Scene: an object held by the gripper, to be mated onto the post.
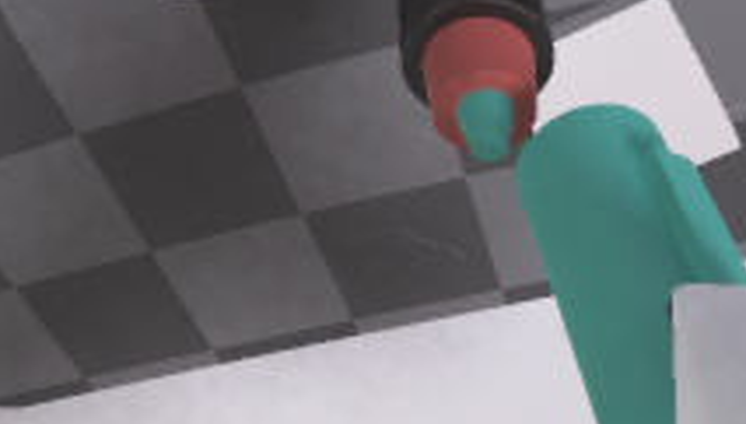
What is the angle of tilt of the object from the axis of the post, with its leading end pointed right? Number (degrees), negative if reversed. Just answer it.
-8
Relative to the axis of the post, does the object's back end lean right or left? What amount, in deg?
8 deg right
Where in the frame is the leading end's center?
(590, 164)
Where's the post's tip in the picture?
(490, 148)
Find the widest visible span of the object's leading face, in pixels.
153
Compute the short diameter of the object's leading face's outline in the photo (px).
113
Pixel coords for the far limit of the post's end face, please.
(493, 161)
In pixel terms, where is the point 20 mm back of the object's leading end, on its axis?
(635, 271)
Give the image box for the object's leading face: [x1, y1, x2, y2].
[514, 102, 663, 221]
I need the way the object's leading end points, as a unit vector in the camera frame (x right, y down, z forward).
[-0.13, -0.79, 0.61]
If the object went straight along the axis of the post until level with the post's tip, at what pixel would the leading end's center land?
(586, 150)
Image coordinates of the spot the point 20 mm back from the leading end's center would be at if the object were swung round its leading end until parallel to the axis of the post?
(613, 275)
